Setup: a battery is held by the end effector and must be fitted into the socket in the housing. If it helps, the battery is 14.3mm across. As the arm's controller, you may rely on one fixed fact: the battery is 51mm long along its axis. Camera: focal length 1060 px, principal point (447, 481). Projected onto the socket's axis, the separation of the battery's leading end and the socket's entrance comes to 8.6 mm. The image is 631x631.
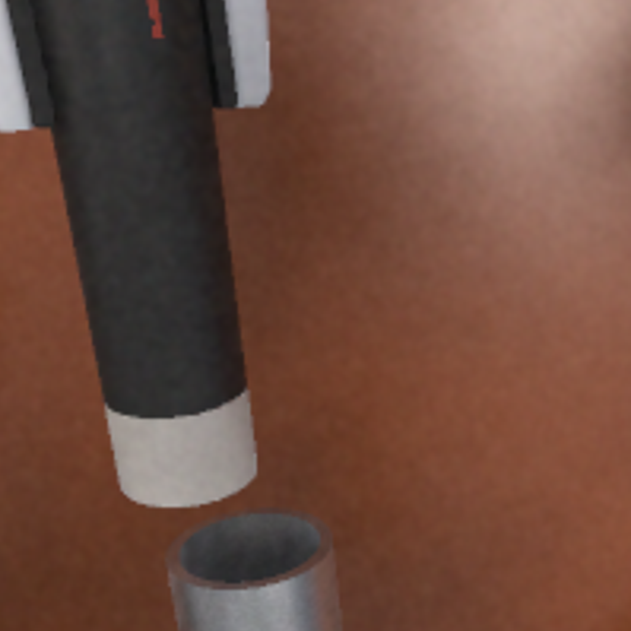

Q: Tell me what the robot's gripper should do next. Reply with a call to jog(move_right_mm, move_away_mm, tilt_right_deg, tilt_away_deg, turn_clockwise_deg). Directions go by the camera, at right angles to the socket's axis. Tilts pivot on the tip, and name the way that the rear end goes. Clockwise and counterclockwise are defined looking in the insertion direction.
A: jog(5.1, -1.5, 0, 2, 0)
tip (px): (190, 476)
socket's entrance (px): (249, 546)
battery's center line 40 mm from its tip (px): (126, 76)
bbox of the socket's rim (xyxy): [178, 513, 319, 582]
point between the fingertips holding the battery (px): (133, 116)
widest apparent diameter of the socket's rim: 142 px
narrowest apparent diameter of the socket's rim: 67 px
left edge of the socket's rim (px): (178, 557)
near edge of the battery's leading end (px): (193, 508)
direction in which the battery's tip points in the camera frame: [0.03, 0.88, 0.47]
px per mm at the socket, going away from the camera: 4.4
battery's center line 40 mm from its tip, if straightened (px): (122, 75)
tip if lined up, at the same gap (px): (239, 475)
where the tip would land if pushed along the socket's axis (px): (201, 547)
